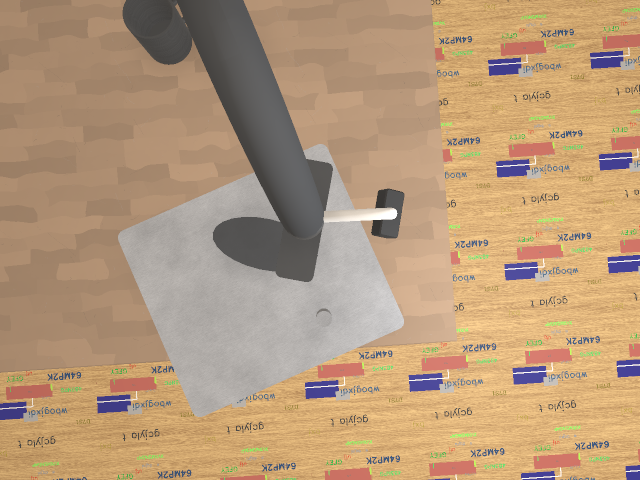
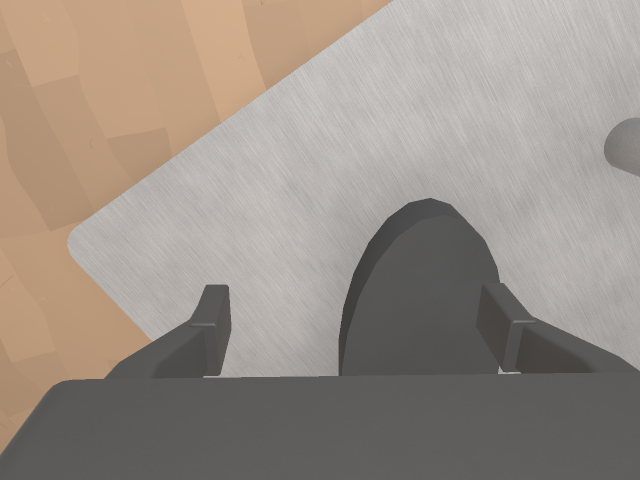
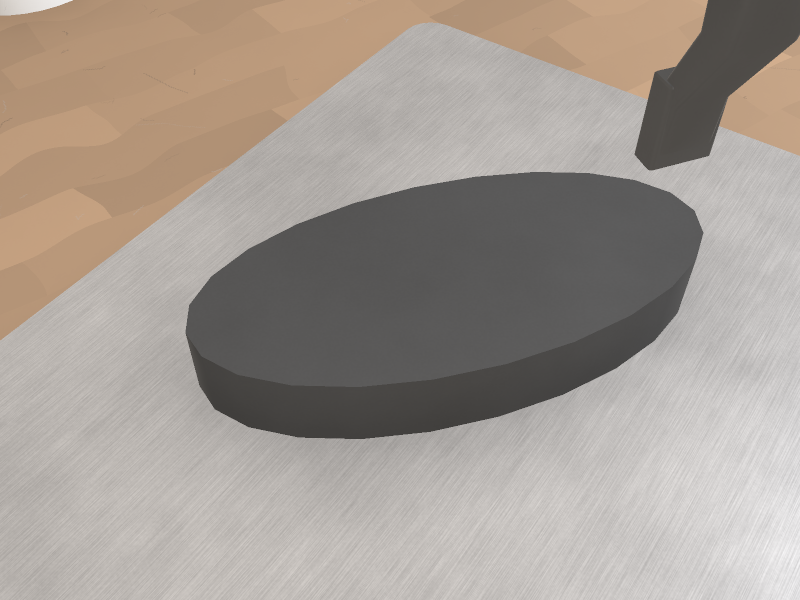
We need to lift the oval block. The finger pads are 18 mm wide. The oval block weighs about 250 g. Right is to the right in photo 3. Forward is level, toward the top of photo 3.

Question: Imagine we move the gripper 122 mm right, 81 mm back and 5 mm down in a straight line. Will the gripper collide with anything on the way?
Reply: No
